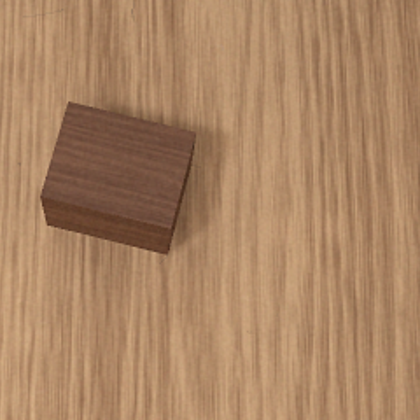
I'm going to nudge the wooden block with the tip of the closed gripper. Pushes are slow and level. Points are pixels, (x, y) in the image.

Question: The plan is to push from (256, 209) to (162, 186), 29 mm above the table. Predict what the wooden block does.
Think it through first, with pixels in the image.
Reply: In the image, it goes mostly left.
The center of mass is at (119, 180). Projected to the push's height, it's at (119, 175).
The push's line passes through the center of mass.
Pushing left, through the center of mass, slides it with almost no turn.
Answer: It slides along with almost no turn.
